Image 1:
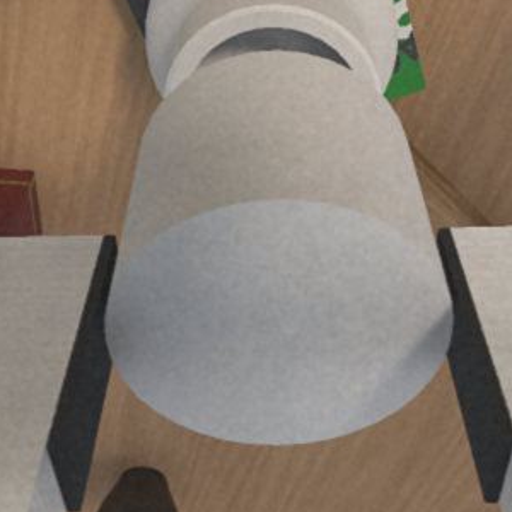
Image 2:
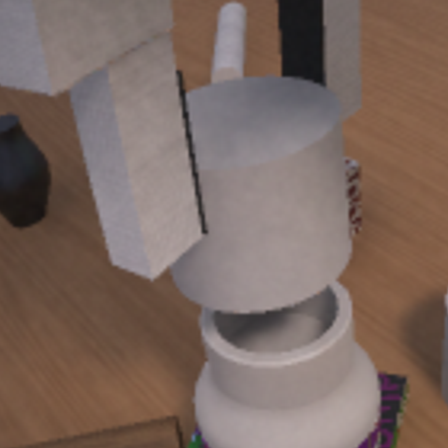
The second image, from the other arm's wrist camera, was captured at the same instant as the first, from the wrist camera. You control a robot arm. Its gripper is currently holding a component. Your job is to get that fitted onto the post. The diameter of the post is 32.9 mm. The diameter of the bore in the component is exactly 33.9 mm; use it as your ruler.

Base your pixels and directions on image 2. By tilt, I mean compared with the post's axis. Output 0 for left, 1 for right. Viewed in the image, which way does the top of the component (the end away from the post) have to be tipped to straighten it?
1
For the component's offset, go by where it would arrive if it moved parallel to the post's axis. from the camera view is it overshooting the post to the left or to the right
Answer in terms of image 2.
to the left
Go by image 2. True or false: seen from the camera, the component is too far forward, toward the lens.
False
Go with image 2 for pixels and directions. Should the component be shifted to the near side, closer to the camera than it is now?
Yes
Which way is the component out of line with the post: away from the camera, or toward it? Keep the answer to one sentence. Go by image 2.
It is out of line away from the camera.
